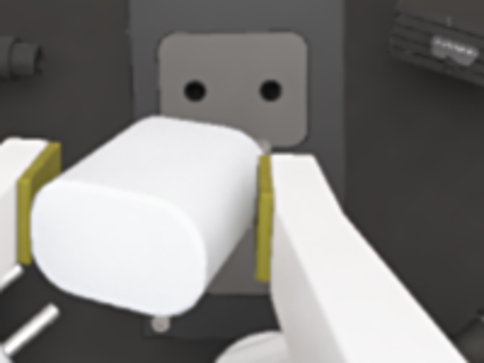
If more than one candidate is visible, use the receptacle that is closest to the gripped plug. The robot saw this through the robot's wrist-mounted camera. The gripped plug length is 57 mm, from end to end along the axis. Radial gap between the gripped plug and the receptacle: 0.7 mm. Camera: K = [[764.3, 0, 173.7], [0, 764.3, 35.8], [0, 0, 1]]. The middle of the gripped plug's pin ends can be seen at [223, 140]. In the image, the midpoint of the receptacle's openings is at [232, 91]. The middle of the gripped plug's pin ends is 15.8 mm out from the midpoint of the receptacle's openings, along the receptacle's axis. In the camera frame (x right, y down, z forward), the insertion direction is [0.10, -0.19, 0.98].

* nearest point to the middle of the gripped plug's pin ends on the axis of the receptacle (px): [231, 108]

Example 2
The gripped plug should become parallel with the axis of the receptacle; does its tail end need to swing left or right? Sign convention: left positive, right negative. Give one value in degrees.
-17.1

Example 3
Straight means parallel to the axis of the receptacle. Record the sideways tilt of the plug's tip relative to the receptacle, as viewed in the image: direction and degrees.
Right, 17.1°
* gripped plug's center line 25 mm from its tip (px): [183, 179]
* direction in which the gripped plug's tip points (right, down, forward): [0.39, -0.19, 0.90]
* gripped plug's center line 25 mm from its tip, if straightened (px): [219, 180]

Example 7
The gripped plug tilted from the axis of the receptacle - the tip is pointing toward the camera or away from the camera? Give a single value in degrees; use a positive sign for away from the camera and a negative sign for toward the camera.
-2.5

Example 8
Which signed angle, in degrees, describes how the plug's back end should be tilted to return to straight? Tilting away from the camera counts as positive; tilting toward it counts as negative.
-2.5°

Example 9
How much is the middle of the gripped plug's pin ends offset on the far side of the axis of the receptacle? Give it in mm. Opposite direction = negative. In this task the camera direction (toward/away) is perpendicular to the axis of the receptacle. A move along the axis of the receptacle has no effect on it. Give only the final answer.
7.9
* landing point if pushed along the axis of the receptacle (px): [225, 120]

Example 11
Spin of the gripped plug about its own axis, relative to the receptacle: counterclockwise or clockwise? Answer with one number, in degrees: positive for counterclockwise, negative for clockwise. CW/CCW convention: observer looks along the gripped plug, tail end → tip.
-3.6

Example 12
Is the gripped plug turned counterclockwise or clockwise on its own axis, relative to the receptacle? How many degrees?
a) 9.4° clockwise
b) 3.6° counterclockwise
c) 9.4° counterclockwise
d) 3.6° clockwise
d
